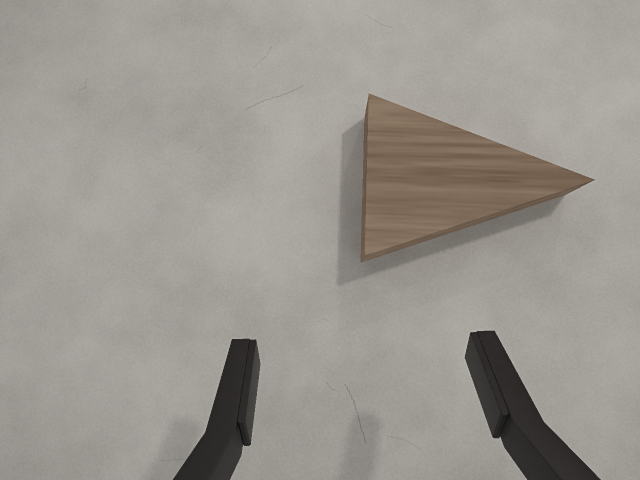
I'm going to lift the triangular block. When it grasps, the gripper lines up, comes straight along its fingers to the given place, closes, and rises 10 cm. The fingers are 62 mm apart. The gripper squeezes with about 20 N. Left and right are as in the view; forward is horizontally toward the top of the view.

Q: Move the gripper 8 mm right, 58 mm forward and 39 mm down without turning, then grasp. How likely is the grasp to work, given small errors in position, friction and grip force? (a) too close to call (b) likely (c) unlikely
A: c

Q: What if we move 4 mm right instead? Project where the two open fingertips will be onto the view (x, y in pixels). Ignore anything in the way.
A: [273, 351] and [481, 344]

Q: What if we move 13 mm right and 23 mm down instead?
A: [305, 346] and [483, 340]

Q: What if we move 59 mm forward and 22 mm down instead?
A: [270, 183] and [438, 176]

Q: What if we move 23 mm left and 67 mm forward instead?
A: [194, 140] and [384, 132]
